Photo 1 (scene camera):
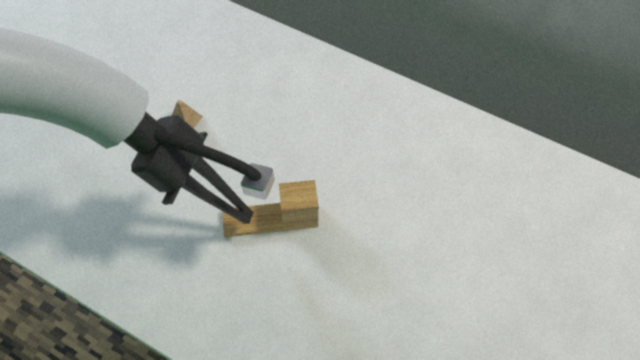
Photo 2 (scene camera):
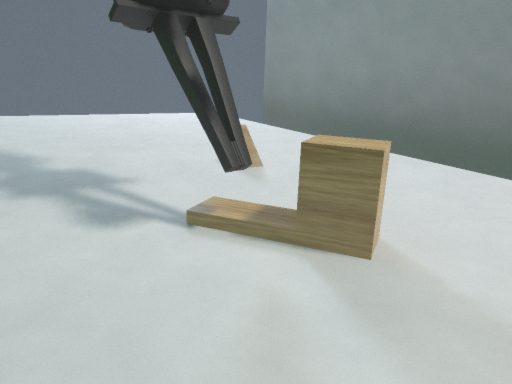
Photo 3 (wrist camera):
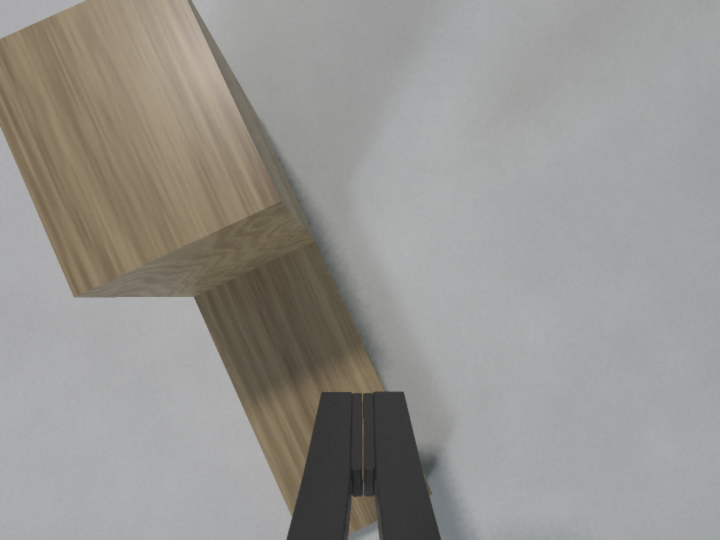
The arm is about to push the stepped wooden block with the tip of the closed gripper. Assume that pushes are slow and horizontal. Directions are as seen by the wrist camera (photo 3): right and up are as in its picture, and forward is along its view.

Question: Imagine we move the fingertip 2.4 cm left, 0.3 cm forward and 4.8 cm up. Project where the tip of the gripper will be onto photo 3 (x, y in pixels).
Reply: [258, 196]

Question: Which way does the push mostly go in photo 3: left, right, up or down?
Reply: up

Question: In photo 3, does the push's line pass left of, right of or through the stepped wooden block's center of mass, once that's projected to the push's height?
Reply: Right of it

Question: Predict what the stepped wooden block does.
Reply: It slides, and turns counterclockwise by about 5° (seen from above).

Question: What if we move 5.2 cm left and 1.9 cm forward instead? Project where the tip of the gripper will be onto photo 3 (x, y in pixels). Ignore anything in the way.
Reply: [168, 385]
